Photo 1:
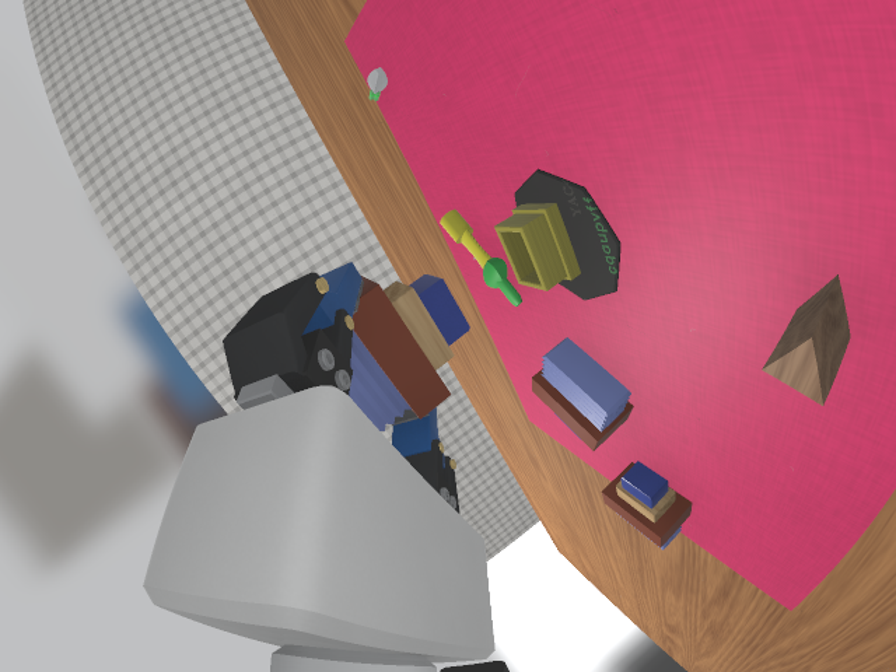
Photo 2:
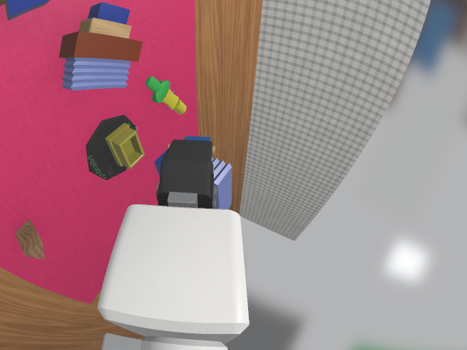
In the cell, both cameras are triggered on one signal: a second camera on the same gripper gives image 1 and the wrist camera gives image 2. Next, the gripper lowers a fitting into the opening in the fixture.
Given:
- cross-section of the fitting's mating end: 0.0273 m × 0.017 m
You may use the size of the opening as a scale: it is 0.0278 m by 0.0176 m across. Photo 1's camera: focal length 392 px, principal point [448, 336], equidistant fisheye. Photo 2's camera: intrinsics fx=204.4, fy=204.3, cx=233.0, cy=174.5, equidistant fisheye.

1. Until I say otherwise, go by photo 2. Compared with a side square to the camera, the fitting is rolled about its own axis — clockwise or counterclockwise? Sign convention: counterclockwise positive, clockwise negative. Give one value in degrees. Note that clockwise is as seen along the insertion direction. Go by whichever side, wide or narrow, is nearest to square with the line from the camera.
-31
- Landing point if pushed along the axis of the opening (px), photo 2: [134, 151]
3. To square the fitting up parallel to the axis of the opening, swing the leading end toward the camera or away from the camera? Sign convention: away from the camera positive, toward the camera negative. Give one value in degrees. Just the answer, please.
-3
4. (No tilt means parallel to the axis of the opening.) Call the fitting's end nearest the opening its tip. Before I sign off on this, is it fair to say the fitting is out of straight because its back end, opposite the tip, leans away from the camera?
No
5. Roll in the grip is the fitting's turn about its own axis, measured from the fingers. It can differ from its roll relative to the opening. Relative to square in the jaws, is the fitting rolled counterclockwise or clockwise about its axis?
Counterclockwise
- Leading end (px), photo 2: [163, 166]
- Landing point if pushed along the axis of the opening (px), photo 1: [517, 254]
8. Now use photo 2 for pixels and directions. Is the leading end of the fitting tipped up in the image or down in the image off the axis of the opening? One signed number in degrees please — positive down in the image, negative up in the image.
0
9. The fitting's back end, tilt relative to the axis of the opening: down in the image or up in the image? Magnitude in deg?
0°
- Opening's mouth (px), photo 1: [519, 258]
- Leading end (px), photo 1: [448, 300]
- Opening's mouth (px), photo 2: [133, 150]
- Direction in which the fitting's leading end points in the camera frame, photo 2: [-0.88, -0.37, 0.31]
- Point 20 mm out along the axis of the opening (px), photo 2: [146, 157]
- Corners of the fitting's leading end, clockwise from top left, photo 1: [427, 274], [442, 278], [470, 327], [453, 319]
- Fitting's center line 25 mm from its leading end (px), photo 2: [184, 176]
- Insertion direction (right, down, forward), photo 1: [0.80, -0.56, 0.22]
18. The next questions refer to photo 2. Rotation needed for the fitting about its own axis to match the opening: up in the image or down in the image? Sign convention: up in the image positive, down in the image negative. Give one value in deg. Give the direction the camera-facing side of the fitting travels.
-1
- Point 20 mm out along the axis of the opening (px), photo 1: [487, 279]
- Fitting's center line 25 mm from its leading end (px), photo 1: [403, 334]
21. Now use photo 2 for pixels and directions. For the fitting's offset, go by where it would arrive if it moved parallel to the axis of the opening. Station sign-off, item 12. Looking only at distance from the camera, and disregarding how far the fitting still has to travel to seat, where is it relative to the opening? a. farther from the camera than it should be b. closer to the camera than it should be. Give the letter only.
a
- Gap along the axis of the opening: 40.9 mm
